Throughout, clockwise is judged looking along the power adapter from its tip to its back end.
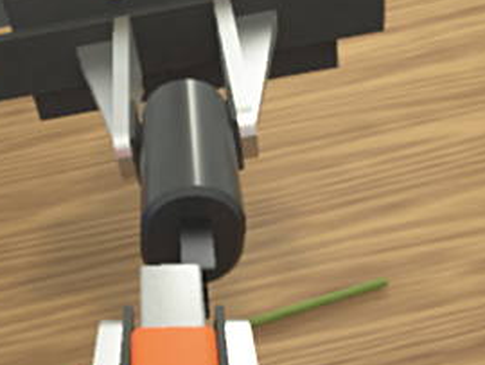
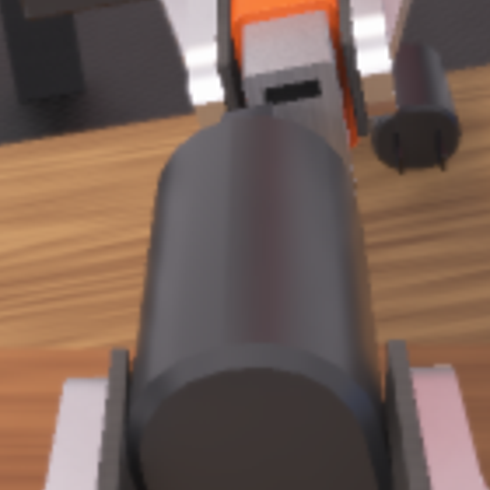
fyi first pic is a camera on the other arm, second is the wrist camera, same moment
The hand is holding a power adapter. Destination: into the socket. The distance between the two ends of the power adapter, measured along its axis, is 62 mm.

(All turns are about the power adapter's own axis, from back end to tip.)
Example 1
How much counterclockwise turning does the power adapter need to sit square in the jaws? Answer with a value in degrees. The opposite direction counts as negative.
12

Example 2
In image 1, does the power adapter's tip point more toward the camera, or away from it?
toward

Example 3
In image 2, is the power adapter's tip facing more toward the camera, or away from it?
away
